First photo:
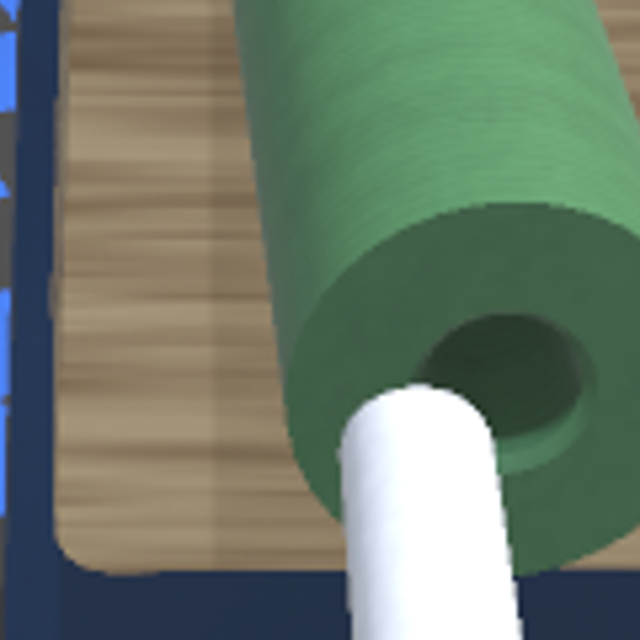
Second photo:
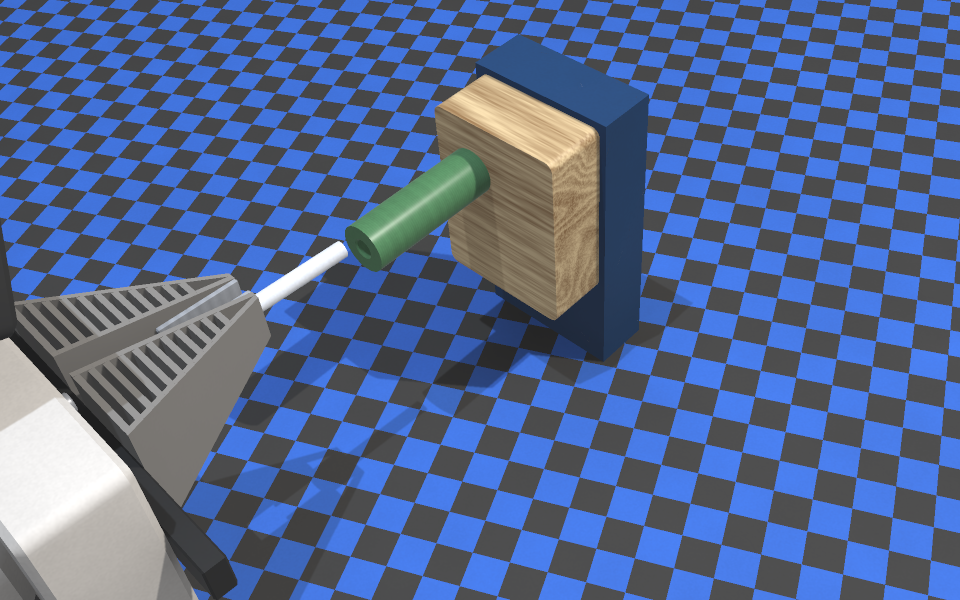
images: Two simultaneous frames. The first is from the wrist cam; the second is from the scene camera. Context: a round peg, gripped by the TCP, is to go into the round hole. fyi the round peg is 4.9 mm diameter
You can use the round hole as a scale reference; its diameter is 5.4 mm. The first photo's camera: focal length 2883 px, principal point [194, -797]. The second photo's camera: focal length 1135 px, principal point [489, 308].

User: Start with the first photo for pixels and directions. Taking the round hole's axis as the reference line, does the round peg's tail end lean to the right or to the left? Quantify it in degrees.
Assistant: left, 3°

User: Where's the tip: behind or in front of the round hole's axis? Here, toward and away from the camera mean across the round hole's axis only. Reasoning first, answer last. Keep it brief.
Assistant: The first photo: tip at [416, 453], round hole at [503, 393]
The second photo: tip at [342, 249], round hole at [363, 249]
Let g be the gap along the axis, d the offset away from the first photo's camera, and s the offset to the right in the first photo
s ≈ -3.1 mm
In the first photo it looks 1.1 mm out along the axis: 0.62 g + 0.78 d + 0.02 s = 1.1
In the second photo it looks 4.5 mm out along the axis: 0.91 g + 0.23 d - 0.35 s = 4.5
Solving: g = 4.2 mm, d = -1.9 mm
=> in front
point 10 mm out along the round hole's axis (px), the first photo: [556, 614]
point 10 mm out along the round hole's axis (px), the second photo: [335, 269]
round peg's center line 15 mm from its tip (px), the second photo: [297, 278]
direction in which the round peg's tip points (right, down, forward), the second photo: [0.72, -0.53, 0.44]
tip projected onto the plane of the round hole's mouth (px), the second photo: [353, 240]
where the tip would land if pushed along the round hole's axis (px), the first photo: [399, 367]
